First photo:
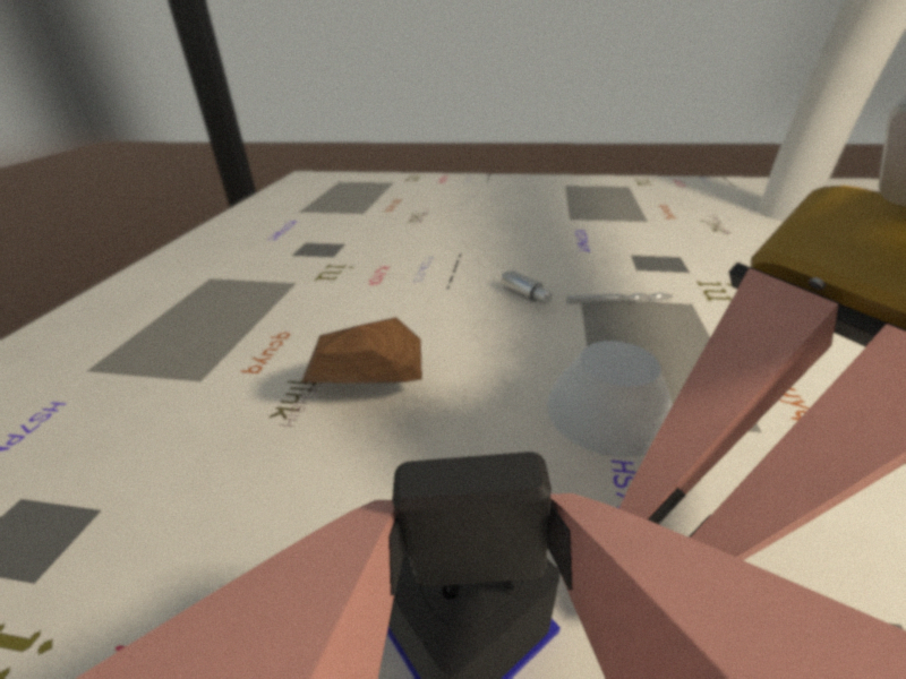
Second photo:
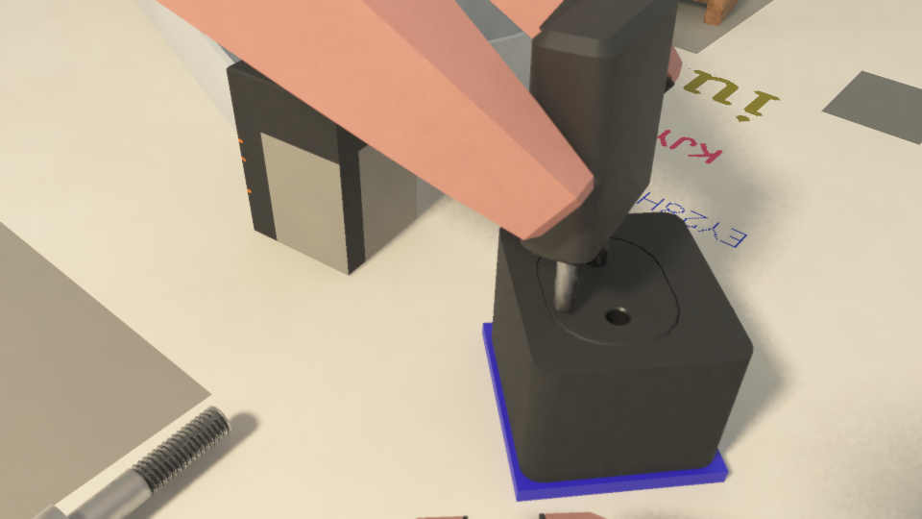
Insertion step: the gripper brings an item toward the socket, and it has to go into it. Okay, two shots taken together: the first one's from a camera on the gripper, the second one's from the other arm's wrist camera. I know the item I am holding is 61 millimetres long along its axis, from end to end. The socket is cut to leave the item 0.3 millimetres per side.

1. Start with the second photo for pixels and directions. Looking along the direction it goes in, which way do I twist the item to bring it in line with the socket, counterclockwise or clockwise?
Twist it 36° counterclockwise.

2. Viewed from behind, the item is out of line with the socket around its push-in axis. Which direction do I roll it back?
Counterclockwise

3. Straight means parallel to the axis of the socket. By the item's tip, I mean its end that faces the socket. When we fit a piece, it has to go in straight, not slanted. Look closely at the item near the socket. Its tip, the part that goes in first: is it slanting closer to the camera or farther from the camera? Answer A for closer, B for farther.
A

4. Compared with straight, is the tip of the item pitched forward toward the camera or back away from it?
The tip is pitched forward toward the camera.

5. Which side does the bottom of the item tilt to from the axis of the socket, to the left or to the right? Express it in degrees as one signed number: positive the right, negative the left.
2

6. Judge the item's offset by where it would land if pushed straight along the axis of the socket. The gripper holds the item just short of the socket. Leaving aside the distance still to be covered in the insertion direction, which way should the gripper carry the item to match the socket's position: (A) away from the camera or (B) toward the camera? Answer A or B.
A
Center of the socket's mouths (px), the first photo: (471, 574)
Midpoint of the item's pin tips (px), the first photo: (482, 586)
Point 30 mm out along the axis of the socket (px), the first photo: (471, 520)
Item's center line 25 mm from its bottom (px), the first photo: (477, 547)
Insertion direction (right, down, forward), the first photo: [0.03, 0.82, 0.57]
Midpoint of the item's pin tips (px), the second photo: (580, 283)
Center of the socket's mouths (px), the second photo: (606, 286)
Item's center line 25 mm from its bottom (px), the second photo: (591, 183)
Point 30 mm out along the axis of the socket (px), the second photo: (627, 172)
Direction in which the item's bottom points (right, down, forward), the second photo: [-0.01, 0.82, 0.57]
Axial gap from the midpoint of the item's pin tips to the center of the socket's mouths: 1.0 mm
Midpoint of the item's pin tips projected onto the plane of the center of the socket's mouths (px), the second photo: (580, 286)
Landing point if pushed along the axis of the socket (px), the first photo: (482, 587)
